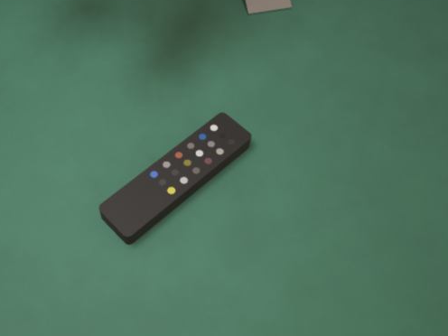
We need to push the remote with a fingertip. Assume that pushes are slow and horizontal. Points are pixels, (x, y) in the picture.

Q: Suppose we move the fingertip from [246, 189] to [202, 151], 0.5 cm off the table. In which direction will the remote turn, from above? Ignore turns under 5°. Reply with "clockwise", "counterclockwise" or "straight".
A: counterclockwise
